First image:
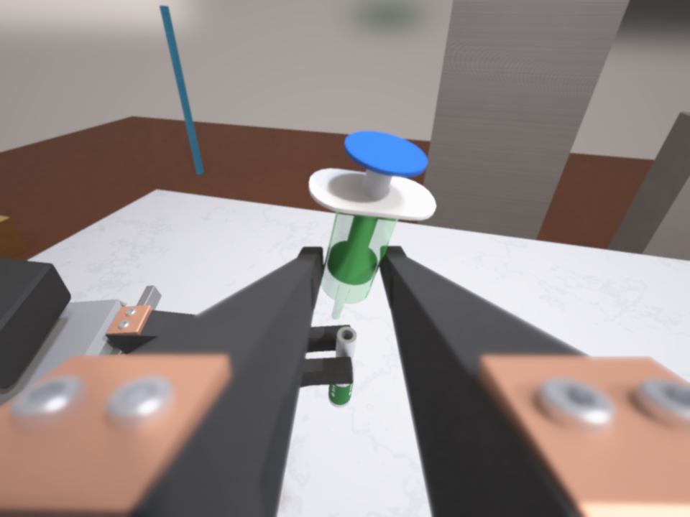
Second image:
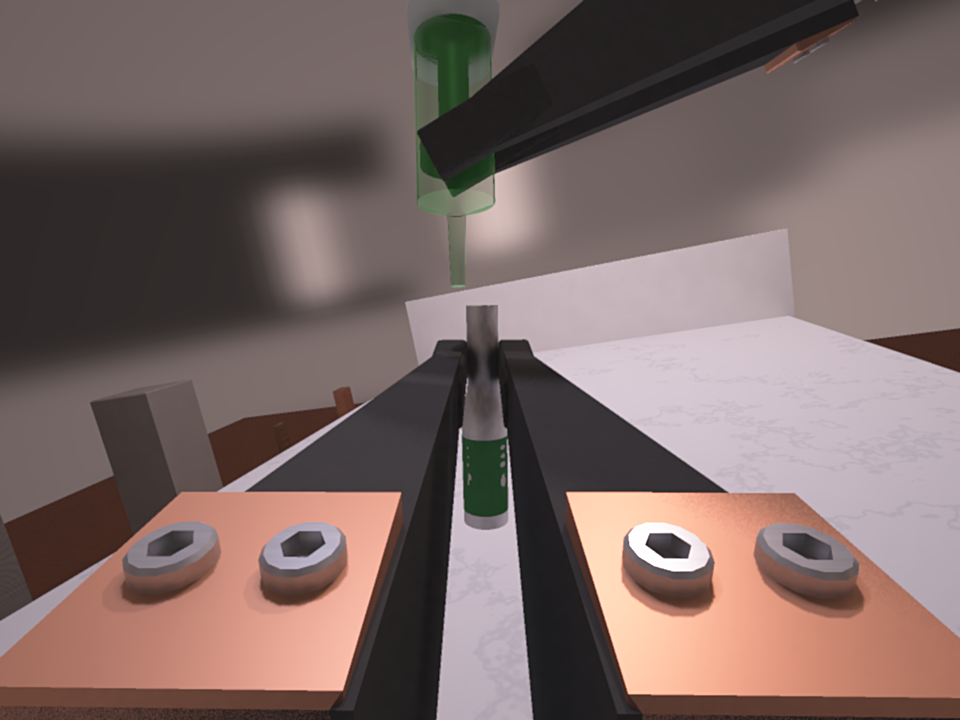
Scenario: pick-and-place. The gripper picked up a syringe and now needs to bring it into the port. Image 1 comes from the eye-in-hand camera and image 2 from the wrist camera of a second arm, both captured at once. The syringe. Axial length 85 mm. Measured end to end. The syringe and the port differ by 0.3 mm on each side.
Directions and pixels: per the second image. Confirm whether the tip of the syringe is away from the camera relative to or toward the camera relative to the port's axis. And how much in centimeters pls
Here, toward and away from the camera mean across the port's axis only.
toward, 0.57 cm

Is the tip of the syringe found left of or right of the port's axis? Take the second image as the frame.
left

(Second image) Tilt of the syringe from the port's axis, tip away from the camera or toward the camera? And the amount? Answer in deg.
toward, 7.8°

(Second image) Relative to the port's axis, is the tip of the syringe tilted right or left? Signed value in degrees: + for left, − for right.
-0.1
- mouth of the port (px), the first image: x=347, y=334
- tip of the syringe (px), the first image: x=335, y=316
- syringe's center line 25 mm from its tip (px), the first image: x=346, y=281
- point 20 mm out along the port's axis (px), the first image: x=350, y=308
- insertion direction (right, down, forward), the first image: [-0.06, 0.72, 0.69]
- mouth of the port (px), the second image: x=481, y=305
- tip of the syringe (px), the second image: x=458, y=286
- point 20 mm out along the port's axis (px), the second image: x=480, y=234
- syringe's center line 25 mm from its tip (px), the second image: x=456, y=196
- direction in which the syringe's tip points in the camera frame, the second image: [0.02, 1.00, -0.02]
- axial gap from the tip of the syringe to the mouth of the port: 0.55 cm
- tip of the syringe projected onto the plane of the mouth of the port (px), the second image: x=458, y=306
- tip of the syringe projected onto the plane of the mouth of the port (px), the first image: x=334, y=323

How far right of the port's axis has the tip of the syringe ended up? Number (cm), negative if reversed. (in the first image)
-0.64

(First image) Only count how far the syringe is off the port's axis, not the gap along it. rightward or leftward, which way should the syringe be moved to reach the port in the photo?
rightward
